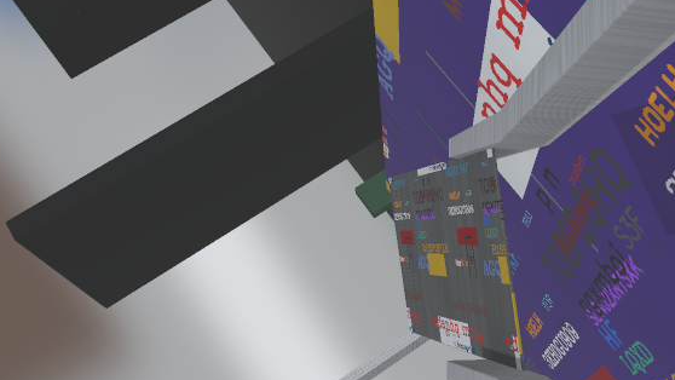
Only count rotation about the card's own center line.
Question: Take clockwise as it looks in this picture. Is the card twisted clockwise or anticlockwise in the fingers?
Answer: Anticlockwise
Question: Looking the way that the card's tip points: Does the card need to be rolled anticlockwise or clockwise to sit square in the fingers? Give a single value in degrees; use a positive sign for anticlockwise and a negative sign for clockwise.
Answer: -9.5
